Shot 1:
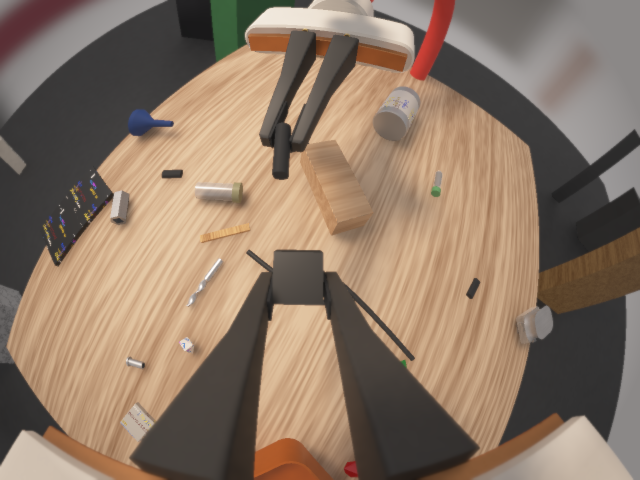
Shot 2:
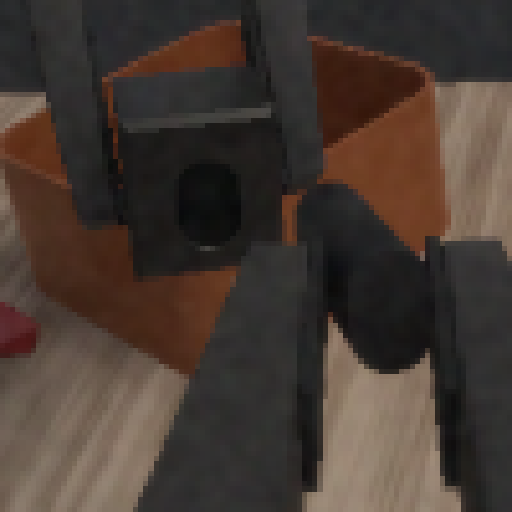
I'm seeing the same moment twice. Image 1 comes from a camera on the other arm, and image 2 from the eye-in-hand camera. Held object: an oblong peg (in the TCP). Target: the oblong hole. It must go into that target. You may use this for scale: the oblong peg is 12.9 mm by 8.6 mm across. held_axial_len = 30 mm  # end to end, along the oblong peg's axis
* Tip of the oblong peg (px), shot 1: (280, 175)
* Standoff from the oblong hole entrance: 41.1 mm
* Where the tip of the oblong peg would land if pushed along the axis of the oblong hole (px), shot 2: (274, 131)
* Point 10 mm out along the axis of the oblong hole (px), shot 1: (299, 236)
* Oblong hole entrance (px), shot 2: (209, 205)
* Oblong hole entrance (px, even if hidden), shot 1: (298, 254)
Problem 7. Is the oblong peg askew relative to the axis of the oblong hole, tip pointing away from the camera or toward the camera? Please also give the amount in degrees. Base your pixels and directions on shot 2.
Away, 7 deg
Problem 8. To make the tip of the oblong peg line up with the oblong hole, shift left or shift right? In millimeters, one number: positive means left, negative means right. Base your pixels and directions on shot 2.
13.4
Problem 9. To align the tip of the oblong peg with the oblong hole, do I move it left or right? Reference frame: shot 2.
Left
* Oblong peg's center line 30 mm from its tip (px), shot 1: (283, 129)
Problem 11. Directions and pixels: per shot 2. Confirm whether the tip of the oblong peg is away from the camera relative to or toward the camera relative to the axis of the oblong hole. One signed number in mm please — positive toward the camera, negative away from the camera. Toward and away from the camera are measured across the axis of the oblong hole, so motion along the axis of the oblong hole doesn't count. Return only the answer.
6.8
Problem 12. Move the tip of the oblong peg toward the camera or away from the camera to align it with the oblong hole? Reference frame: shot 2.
Away
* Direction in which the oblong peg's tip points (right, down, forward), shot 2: [-0.29, -0.17, 0.94]
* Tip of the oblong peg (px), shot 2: (330, 233)
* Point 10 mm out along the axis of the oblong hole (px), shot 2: (217, 229)
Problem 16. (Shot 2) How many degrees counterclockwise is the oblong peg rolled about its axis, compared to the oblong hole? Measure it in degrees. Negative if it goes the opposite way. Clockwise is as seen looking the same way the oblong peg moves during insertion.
-1
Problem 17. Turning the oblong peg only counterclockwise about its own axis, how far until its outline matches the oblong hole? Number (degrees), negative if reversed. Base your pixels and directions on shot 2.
1
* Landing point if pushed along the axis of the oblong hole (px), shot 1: (275, 250)
